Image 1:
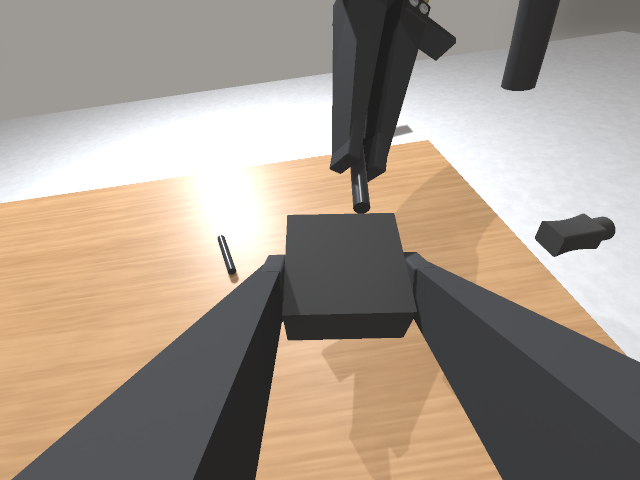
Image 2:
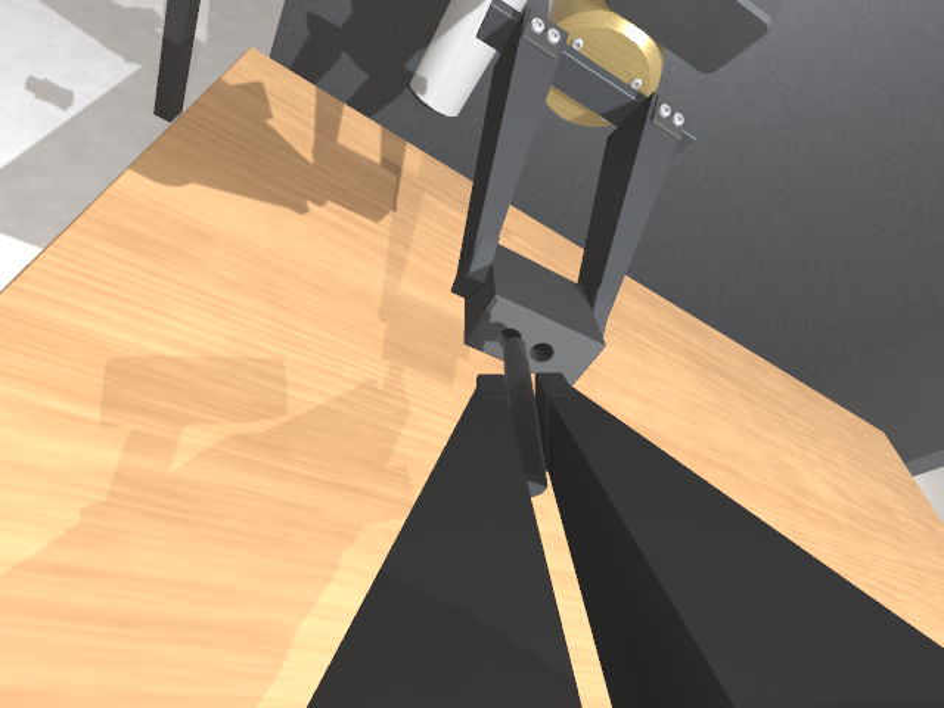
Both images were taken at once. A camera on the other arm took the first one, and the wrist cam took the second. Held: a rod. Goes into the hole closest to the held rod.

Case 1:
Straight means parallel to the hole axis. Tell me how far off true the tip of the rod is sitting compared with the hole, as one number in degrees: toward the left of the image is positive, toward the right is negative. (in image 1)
2°

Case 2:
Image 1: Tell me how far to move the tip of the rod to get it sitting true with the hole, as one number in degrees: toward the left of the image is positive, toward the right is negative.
-2°

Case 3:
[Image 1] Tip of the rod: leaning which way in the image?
Left

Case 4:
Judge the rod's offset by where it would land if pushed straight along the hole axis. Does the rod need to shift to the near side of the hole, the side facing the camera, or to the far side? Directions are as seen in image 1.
far

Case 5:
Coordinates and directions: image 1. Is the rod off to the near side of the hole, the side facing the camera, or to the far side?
near

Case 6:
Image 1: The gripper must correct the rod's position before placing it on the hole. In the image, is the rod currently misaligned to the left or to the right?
To the right

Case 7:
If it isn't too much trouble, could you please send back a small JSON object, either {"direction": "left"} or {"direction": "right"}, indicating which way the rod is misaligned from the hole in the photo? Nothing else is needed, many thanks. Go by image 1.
{"direction": "right"}

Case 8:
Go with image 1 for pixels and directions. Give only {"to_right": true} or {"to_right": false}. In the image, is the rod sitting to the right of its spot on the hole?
{"to_right": true}
